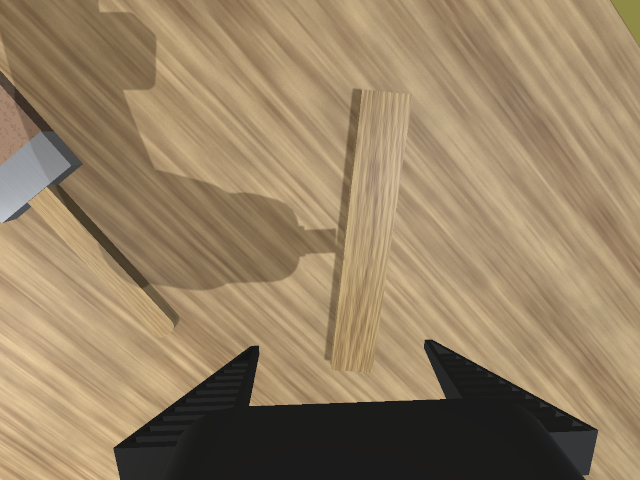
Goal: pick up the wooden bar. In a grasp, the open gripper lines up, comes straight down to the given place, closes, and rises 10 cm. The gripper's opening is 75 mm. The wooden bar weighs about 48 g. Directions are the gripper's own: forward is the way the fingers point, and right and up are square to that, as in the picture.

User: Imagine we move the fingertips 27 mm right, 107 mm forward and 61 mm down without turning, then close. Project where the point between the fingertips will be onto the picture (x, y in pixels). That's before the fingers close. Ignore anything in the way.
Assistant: [367, 339]

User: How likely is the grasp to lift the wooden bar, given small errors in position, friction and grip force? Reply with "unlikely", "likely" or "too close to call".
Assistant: likely

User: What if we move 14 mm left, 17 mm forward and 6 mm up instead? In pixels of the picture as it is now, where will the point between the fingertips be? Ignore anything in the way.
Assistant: [310, 317]

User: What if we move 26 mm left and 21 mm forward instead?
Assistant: [288, 326]

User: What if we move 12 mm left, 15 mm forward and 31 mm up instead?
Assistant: [312, 270]

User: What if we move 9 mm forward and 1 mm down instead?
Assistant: [340, 337]
